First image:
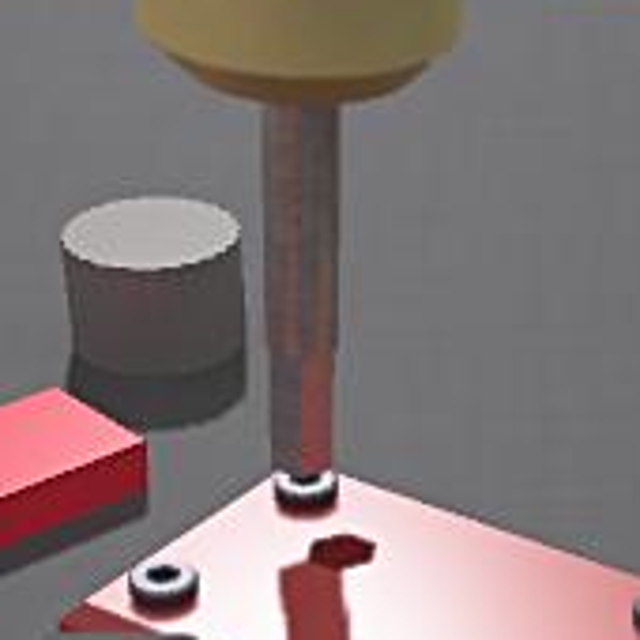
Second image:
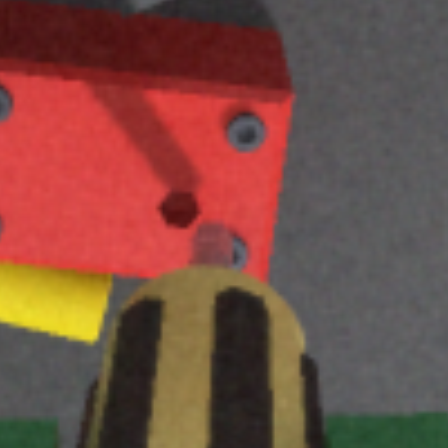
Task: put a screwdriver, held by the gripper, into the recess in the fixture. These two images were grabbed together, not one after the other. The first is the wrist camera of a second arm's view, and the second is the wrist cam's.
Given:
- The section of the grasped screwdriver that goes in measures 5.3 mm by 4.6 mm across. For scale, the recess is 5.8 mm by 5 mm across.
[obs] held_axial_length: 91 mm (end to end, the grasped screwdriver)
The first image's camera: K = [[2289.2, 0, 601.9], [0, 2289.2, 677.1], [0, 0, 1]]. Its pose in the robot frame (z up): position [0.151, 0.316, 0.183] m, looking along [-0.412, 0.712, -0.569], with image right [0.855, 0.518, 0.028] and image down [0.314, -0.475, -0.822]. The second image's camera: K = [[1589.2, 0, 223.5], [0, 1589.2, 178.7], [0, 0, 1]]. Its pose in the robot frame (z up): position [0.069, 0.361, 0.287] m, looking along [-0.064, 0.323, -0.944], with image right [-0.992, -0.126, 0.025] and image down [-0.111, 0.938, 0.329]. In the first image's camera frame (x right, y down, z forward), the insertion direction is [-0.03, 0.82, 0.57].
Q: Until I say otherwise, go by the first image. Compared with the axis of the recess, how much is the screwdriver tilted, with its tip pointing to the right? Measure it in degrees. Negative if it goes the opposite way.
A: -3

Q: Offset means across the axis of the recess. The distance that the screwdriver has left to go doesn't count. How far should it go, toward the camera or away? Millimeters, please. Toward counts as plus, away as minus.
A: +3.7 mm

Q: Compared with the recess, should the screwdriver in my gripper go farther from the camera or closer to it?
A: It should go closer to the camera.
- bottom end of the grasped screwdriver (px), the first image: (302, 463)
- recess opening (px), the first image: (341, 551)
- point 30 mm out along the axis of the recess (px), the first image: (325, 170)
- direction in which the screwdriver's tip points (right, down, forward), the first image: [-0.07, 0.82, 0.56]
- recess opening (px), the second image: (179, 209)
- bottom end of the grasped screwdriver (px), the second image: (212, 237)
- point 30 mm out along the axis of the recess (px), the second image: (178, 302)
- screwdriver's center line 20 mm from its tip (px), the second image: (208, 303)
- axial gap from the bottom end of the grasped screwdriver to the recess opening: 5.5 mm
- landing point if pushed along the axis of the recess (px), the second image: (211, 222)
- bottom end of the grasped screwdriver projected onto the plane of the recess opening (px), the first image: (305, 527)

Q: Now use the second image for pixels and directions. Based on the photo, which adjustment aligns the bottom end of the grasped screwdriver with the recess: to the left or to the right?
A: left
